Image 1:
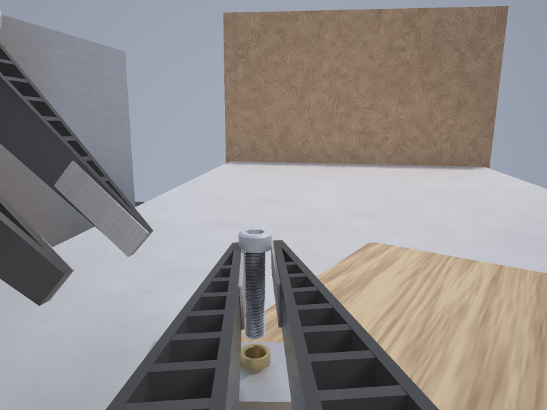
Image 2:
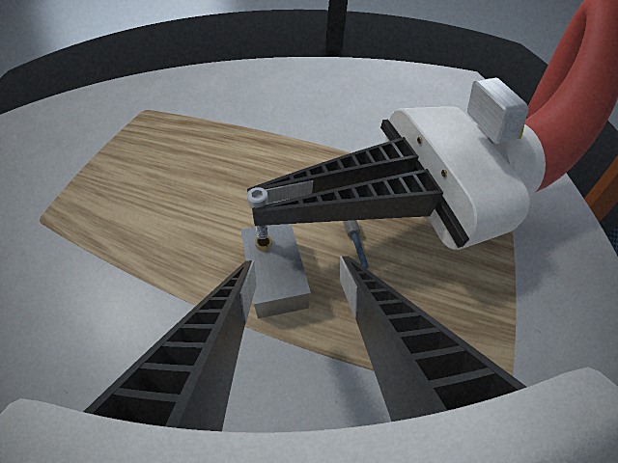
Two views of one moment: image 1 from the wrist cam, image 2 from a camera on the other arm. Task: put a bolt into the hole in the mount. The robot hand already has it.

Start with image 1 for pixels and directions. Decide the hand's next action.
It's lined up and straight, so guide it straight in.
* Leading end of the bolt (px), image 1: [255, 334]
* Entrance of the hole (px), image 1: [255, 351]
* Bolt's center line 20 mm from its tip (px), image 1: [255, 286]
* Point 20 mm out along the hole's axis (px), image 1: [254, 305]
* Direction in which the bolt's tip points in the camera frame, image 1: [-0.01, 0.98, 0.21]
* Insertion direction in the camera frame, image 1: [-0.01, 0.98, 0.22]
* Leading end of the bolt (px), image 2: [262, 235]
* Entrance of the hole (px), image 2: [263, 241]
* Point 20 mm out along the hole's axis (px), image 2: [261, 224]
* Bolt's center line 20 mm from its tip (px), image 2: [260, 217]
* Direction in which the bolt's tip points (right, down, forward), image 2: [-0.04, 0.59, 0.81]
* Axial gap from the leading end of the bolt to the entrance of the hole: 7.4 mm
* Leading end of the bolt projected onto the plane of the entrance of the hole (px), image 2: [263, 241]
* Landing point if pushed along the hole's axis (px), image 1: [255, 351]
